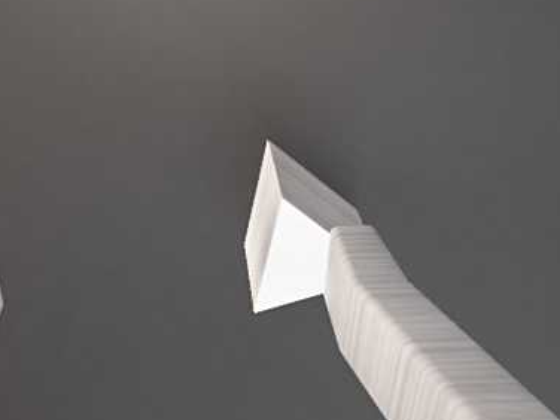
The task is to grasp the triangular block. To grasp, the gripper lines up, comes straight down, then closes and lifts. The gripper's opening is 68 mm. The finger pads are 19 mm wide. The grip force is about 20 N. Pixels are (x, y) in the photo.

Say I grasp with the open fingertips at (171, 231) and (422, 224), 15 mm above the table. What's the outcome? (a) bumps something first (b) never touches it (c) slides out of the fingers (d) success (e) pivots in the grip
d
